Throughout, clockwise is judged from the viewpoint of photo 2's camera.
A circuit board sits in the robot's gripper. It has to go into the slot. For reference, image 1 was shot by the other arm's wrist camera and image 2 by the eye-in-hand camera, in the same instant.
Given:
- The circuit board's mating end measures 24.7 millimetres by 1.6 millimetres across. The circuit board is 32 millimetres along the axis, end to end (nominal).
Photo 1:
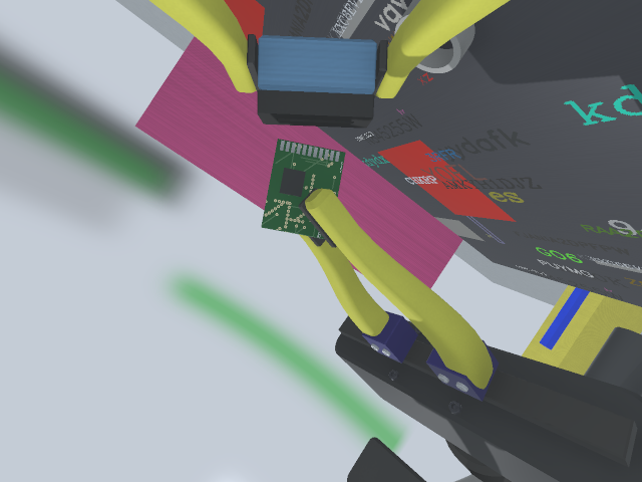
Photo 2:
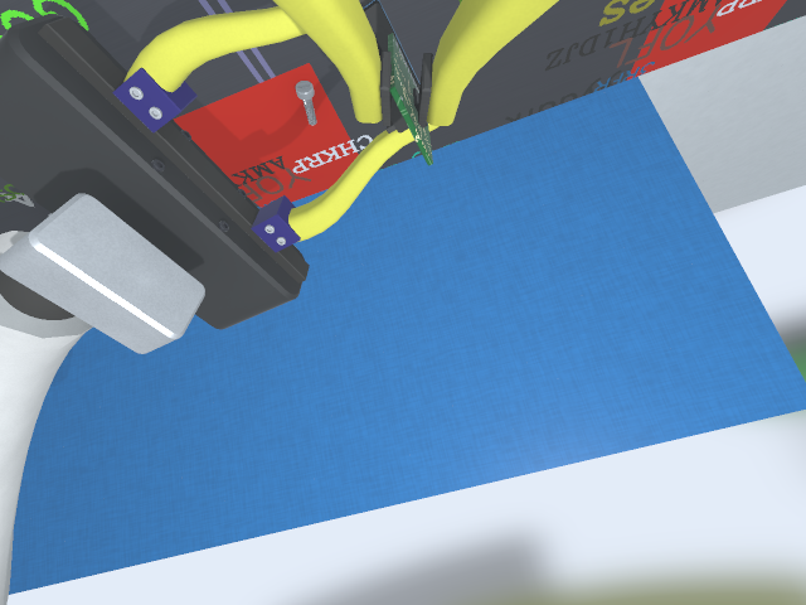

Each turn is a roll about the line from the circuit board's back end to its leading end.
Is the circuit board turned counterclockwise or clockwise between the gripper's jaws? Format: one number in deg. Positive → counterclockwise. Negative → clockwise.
+28

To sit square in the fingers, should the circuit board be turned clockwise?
Yes
